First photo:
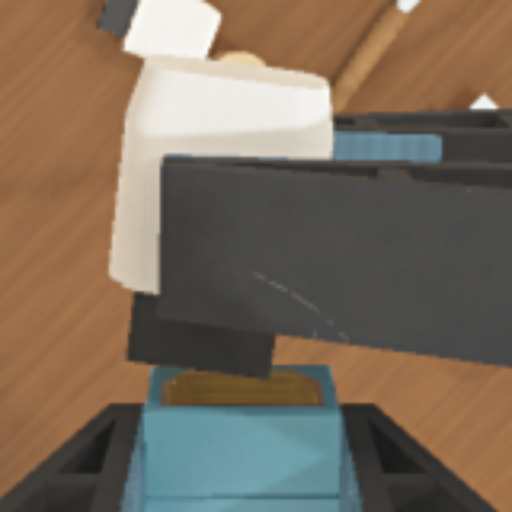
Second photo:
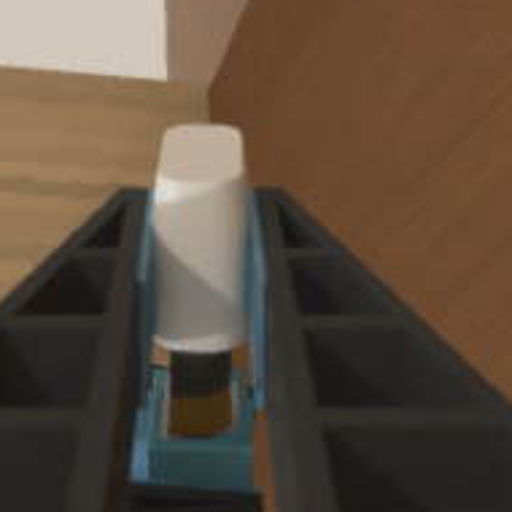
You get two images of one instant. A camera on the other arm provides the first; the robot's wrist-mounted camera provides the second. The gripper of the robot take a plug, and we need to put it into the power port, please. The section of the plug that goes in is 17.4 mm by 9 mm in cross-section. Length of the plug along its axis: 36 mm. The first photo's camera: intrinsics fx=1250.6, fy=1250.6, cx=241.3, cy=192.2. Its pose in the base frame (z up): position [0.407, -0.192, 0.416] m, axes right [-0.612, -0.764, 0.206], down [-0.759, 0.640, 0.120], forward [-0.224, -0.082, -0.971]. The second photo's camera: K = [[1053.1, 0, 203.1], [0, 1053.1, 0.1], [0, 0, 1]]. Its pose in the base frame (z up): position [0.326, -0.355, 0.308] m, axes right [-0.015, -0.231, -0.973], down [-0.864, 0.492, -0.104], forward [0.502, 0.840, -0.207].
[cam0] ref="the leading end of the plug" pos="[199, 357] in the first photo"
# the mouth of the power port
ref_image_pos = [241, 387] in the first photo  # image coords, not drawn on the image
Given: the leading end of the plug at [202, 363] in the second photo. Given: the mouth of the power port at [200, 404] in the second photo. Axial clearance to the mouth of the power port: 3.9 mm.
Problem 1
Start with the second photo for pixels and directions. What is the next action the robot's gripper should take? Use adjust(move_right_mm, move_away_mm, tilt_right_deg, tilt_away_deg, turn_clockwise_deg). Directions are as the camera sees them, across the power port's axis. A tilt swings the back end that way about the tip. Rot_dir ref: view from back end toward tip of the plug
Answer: adjust(-0.2, -5.3, 0, 8, -2)
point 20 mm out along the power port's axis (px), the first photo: [242, 232]
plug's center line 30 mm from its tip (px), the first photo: [230, 120]
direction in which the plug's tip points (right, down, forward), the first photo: [-0.13, 0.96, 0.25]
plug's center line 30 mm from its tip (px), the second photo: [201, 188]
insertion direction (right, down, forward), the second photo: [0.00, 0.99, 0.13]
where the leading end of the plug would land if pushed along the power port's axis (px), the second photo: [202, 387]
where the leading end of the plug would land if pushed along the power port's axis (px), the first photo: [199, 386]
